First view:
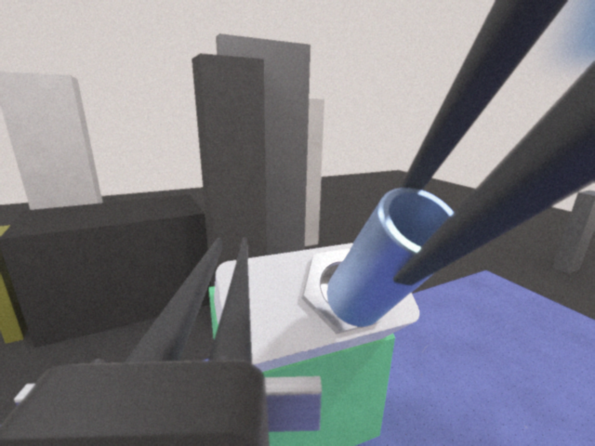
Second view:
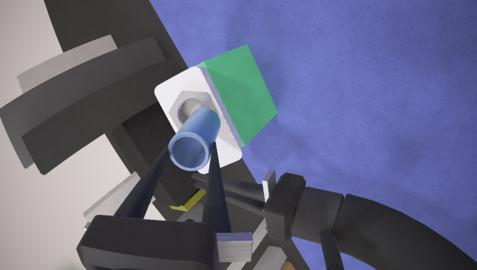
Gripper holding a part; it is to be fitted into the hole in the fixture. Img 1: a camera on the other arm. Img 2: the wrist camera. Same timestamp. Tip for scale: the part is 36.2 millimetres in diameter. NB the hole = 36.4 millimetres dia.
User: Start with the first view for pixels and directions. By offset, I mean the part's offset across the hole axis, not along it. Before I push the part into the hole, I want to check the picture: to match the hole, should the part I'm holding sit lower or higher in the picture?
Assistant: higher

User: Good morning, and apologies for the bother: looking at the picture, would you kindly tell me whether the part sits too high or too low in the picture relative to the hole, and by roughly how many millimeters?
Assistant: Too low, by 18.4 mm

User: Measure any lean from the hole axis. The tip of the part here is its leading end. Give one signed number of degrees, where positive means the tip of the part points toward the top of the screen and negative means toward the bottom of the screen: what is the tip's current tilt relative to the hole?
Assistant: -3

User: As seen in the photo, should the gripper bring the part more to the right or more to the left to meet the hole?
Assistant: It should bring it more to the right.

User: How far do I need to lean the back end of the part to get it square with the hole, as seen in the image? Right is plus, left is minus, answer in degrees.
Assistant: 2°
